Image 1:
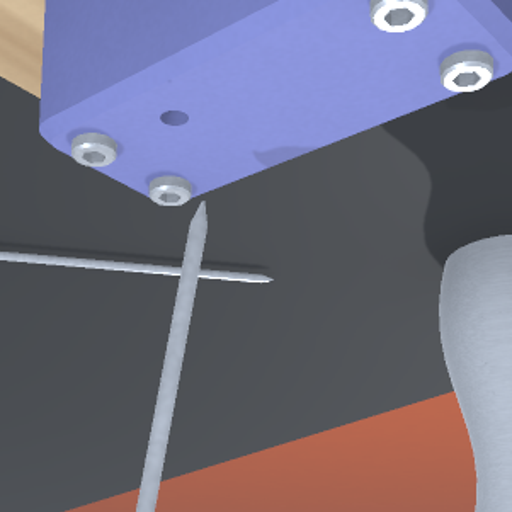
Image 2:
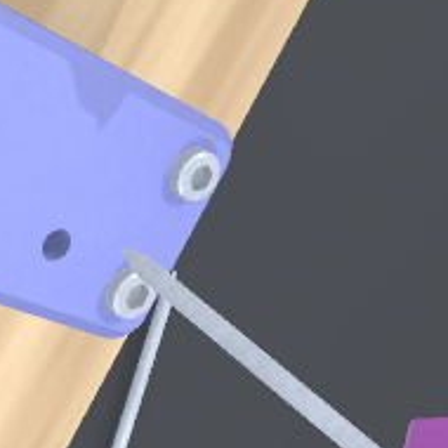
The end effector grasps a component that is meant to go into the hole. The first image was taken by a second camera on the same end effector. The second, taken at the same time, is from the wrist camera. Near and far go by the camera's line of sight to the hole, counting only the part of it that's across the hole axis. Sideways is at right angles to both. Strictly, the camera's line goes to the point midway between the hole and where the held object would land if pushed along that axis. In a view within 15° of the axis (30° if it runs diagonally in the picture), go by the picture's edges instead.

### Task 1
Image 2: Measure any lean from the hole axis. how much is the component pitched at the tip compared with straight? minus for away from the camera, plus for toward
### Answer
+7°

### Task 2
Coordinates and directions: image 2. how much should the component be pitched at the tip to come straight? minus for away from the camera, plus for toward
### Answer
-7°

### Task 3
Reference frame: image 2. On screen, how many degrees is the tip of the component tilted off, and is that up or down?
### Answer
5°, up

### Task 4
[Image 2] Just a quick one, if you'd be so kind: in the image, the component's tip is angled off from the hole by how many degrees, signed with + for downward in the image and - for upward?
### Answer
-5°

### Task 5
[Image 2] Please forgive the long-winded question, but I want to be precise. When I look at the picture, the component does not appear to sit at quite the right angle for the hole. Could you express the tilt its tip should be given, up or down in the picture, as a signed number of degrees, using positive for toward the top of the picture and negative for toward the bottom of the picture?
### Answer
-5°

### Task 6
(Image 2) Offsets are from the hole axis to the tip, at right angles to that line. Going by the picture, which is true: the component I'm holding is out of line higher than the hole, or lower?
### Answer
higher

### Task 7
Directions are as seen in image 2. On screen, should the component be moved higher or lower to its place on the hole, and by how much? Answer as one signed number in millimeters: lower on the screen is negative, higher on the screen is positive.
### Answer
-3 mm

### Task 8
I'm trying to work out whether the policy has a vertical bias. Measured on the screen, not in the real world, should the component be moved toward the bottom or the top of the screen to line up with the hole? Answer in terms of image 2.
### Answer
Bottom

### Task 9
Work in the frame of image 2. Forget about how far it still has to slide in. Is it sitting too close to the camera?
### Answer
Yes

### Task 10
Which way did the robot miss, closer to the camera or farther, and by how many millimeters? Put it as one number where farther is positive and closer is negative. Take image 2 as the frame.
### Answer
-2 mm
